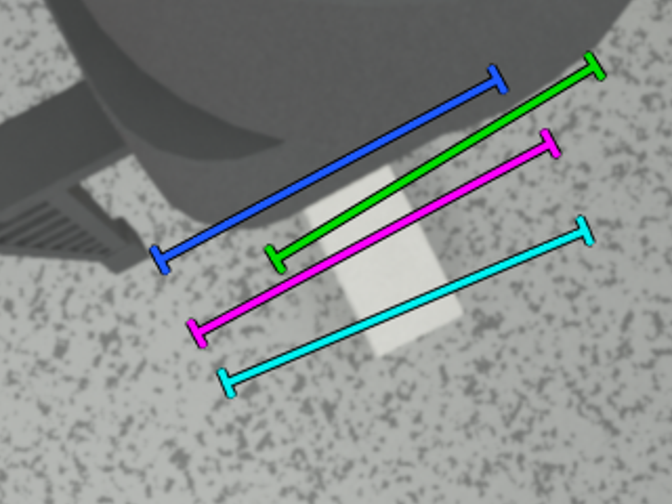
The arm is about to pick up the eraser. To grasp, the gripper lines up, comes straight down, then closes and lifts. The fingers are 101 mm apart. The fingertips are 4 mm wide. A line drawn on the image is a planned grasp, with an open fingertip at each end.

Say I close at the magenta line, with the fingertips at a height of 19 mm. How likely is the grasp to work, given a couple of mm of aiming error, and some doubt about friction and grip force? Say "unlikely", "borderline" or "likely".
unlikely
